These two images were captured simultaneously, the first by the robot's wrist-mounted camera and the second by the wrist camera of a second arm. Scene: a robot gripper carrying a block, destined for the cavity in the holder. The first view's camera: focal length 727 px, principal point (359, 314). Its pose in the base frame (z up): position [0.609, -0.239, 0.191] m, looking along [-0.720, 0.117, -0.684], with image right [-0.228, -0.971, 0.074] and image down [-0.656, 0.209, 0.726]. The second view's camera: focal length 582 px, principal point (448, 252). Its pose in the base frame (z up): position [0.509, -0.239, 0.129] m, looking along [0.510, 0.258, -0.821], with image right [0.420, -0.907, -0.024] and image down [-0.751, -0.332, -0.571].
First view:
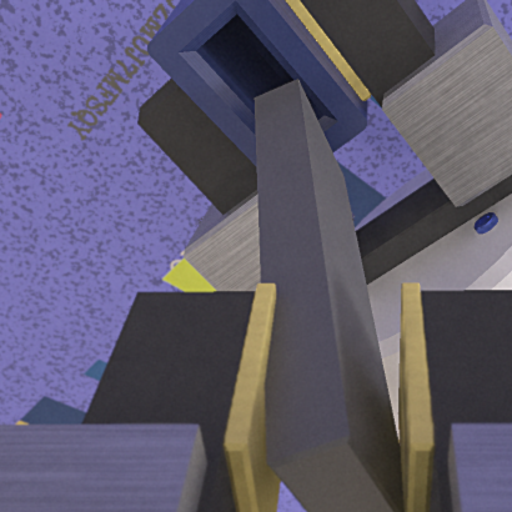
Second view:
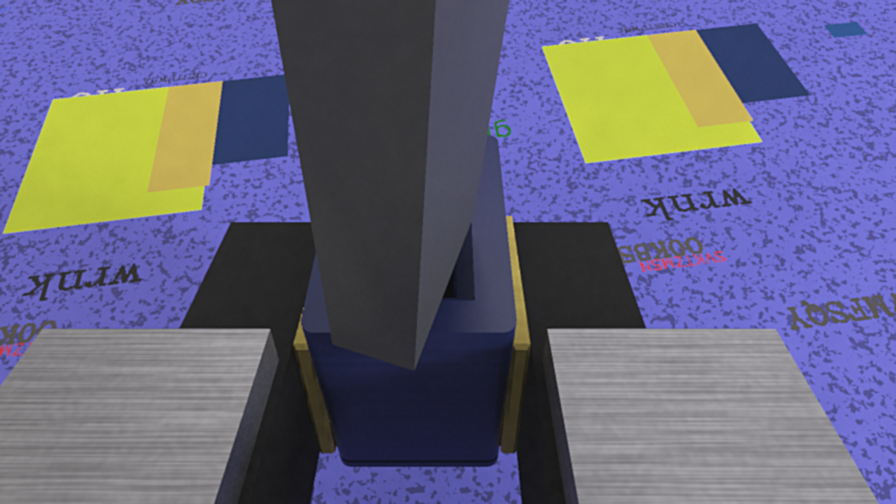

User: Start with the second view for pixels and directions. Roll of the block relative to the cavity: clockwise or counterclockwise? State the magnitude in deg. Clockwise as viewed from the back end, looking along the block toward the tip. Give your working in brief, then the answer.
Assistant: Across its tip, its midline runs from (377, 265) to (443, 285)
Matched to the cavity, that would run from (375, 273) to (444, 276)
So it's rolled about 17° clockwise
Answer: Clockwise, 17°

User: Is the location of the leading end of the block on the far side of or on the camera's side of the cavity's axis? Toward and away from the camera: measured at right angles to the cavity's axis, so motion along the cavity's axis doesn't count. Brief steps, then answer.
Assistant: The second view: tip at (410, 275), cavity at (415, 216)
The first view: tip at (301, 137), cavity at (260, 87)
Let g be the gap along the axis, d the offset away from the second view's camera, and s the offset to the right in the second view
s ≈ -1.0 mm
In the second view it looks -6.2 mm out along the axis: 0.74 g + 0.67 d + 0.01 s = -6.2
In the first view it looks 9.6 mm across the axis (right is positive): -0.91 d + 0.42 s = 9.6
Solving: g = 1.6 mm, d = -11.0 mm
Answer: Camera's side

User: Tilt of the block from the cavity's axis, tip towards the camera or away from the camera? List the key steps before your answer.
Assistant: If it were straight, the block would be seen about 42° from end-on
It's seen about 35° from end-on
Its back end leans 42 - 35 = 7° towards the camera, so its tip points away from the camera
Answer: Away

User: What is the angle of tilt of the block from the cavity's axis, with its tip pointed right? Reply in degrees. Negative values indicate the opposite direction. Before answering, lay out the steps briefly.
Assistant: Tip at (410, 275)
20 mm back along its center line: (415, 131)
If it were straight, that would be at (398, 111)
The difference has a component of 15.0 px right
At about 12.36 px/mm, that's 15.0 / 12.36 = 1.2 mm
Its back end leans asin(1.2 / 20) = 3° that way, so its tip points left
Answer: -3

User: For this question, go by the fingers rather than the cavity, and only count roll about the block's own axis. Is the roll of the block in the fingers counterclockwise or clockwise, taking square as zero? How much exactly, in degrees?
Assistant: Counterclockwise, 20°

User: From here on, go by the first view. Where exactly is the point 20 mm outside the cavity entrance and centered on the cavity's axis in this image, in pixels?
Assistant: (245, 136)

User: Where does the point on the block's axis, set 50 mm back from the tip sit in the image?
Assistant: (325, 318)

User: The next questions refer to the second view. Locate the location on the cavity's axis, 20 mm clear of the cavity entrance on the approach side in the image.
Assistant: (406, 64)

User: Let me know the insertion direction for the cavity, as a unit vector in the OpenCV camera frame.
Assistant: [0.00, 0.70, 0.71]

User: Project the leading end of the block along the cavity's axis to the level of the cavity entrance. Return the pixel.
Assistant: (410, 284)

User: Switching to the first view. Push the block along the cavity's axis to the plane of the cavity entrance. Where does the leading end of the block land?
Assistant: (301, 134)

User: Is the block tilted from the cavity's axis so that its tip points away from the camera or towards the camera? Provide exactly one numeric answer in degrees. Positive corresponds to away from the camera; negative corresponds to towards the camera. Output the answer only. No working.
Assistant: -1

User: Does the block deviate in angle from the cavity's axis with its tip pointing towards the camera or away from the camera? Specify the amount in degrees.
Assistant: Towards, 1°
